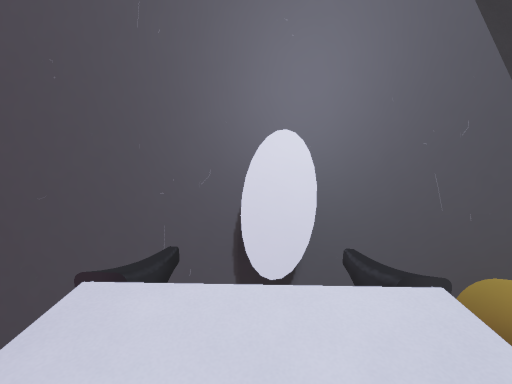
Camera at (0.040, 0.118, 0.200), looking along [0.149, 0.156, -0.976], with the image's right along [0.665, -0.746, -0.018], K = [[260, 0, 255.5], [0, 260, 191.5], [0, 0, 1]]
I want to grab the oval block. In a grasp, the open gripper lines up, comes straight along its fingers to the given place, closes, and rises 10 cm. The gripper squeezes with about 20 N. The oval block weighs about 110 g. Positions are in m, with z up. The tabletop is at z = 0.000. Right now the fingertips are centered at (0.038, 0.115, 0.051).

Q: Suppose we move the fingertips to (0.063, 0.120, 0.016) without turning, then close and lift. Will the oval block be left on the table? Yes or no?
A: No

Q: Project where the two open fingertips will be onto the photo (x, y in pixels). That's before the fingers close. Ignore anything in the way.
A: (214, 221) and (344, 223)

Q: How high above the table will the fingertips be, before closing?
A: 0.016 m
